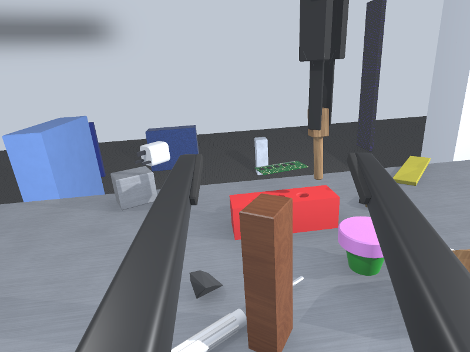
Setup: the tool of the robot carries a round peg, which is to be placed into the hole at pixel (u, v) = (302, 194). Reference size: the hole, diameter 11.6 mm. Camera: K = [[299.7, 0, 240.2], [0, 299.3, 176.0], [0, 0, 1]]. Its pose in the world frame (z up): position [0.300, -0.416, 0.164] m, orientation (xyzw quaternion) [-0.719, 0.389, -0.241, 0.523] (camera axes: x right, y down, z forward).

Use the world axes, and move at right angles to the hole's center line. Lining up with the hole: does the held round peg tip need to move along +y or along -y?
+y

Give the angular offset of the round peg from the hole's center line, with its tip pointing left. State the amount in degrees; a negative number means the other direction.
-2

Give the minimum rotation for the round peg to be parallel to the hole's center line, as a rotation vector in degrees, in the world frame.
[3, -2, 0]

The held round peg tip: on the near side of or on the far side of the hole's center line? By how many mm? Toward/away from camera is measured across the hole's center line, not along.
Hard to tell from this view: somewhere between 2.0 mm to the far side and 13.0 mm to the far side. I'd look again from closer, or from another side.

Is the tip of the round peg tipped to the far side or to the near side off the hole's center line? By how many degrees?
3° to the near side

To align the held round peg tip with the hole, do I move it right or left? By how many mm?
16.0 mm left

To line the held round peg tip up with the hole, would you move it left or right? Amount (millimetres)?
16.0 mm left

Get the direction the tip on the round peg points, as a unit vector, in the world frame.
[-0.03, -0.05, -1.00]
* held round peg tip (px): x=318, y=179
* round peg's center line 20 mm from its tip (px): x=318, y=160
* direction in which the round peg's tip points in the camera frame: [0.08, 0.96, 0.28]
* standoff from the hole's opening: 16.1 mm
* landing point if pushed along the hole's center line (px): x=318, y=193
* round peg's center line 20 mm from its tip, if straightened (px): x=319, y=160
